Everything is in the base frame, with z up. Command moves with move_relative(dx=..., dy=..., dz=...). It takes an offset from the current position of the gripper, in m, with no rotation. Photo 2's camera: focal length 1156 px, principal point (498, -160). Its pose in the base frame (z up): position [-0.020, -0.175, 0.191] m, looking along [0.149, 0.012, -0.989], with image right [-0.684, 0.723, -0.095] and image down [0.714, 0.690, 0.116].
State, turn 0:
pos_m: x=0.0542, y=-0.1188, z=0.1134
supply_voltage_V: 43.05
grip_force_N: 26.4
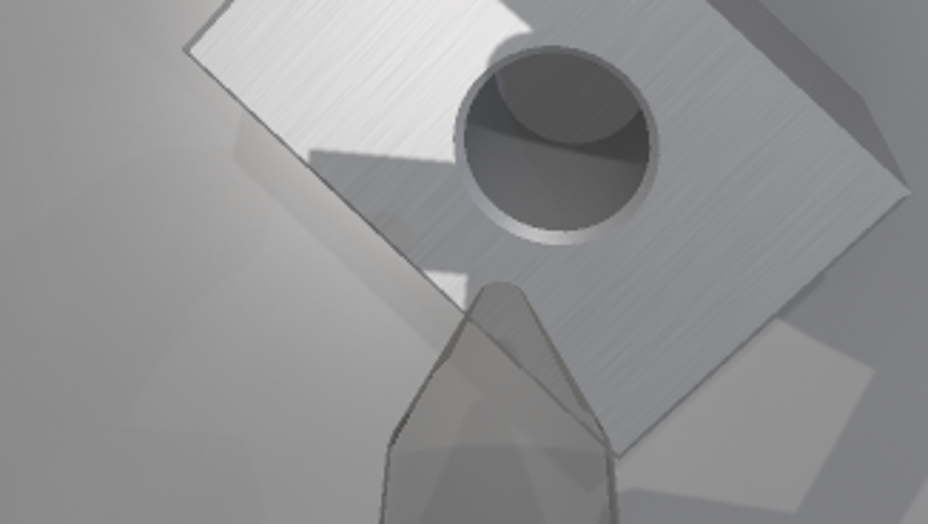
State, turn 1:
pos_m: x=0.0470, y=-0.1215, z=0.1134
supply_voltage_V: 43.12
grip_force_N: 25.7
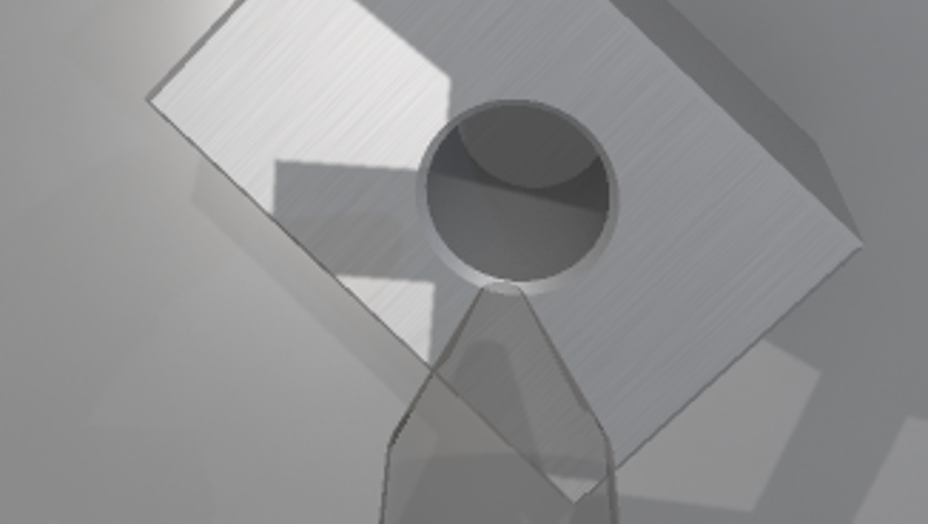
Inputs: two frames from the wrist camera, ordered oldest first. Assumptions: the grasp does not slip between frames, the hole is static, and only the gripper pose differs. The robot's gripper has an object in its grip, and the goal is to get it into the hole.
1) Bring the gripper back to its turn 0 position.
move_relative(dx=0.0072, dy=0.0027, dz=0.0000)

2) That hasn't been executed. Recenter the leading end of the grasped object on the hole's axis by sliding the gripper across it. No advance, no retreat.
move_relative(dx=-0.0015, dy=-0.0014, dz=0.0000)

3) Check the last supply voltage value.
43.12 V

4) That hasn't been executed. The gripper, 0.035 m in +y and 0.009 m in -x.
move_relative(dx=-0.0090, dy=0.0350, dz=0.0000)
